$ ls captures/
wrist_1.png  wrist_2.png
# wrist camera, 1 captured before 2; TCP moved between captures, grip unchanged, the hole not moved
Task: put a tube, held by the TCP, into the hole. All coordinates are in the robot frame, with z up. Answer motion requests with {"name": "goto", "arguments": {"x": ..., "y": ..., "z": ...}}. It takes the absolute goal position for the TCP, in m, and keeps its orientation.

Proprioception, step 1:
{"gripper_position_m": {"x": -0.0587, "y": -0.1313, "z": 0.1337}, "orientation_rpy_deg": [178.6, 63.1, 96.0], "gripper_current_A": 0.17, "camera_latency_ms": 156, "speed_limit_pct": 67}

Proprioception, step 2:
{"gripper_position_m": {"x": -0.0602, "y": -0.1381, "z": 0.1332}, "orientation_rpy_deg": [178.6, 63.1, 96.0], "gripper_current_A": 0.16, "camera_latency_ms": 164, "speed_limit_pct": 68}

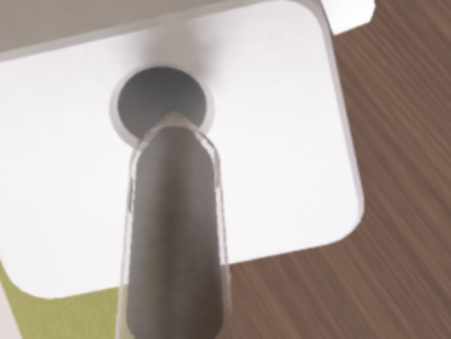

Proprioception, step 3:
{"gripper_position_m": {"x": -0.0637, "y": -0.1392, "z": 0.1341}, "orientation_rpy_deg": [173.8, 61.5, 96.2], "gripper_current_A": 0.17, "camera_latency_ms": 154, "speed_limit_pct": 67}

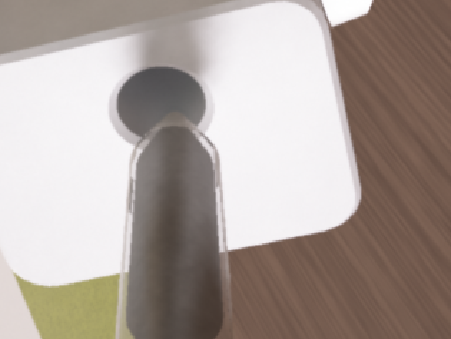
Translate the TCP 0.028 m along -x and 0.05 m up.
{"name": "goto", "arguments": {"x": -0.0917, "y": -0.1392, "z": 0.1841}}

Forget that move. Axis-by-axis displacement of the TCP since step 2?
{"x": -0.0035, "y": -0.0011, "z": 0.0009}
